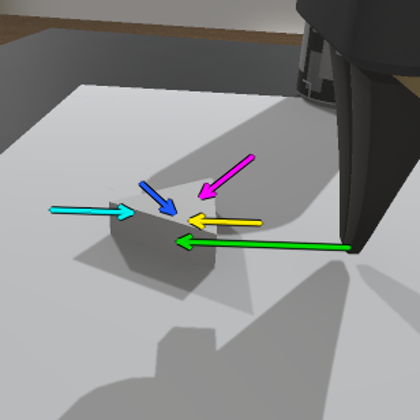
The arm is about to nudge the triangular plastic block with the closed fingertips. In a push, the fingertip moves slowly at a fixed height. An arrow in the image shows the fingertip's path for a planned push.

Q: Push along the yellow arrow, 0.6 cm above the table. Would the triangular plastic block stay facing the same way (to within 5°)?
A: Yes
